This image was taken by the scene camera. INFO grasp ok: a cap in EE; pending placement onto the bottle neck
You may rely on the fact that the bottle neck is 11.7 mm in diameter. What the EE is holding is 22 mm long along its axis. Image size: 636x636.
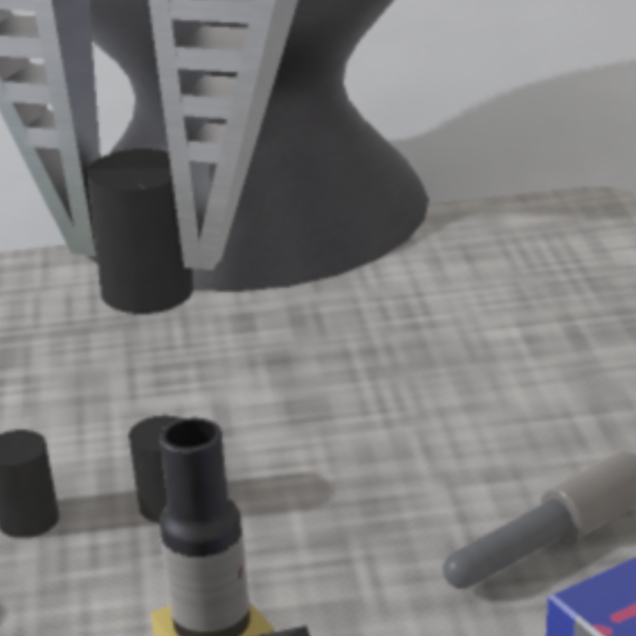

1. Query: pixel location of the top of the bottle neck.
(190, 433)
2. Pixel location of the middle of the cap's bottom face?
(147, 292)
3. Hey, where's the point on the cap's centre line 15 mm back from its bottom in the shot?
(140, 209)
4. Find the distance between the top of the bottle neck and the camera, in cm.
27.4 cm
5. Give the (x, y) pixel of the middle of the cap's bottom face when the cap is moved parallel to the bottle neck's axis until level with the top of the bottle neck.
(168, 460)
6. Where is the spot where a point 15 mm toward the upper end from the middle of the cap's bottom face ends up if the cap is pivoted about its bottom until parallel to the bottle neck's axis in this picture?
(137, 209)
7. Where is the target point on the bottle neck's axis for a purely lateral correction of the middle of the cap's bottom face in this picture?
(171, 267)
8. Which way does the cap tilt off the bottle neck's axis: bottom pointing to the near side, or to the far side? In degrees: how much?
1° to the far side
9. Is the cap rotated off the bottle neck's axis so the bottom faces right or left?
Left
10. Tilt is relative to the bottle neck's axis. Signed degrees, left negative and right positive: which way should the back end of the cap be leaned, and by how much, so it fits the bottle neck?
-2°
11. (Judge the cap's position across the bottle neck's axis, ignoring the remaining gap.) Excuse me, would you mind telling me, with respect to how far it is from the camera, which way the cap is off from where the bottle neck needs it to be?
Too near the camera
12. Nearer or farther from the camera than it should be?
nearer
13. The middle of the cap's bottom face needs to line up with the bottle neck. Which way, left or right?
Right
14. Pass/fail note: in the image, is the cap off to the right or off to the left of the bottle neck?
Off to the left
